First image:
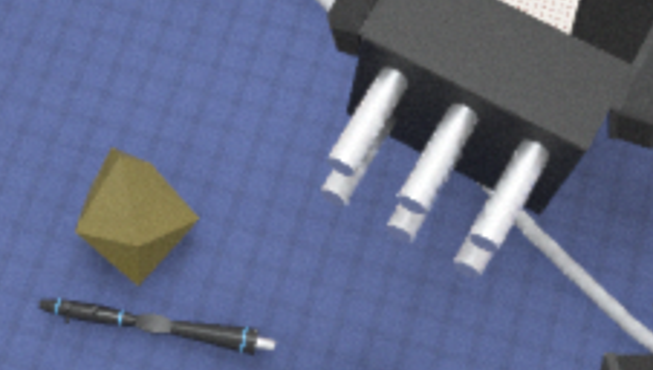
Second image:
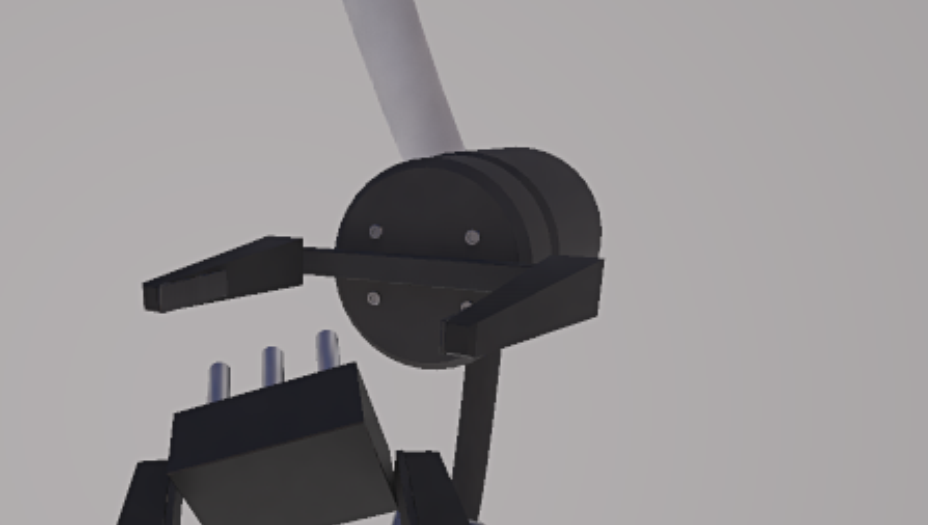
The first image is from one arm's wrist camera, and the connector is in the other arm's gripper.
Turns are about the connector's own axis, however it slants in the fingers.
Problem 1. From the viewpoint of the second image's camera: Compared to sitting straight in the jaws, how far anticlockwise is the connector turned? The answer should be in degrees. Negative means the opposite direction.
+18.0
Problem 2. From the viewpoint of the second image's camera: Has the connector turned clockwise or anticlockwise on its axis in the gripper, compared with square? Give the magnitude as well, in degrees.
anticlockwise, 18.0°
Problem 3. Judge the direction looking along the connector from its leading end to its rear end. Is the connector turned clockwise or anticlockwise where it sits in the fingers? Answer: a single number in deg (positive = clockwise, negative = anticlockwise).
+18.0
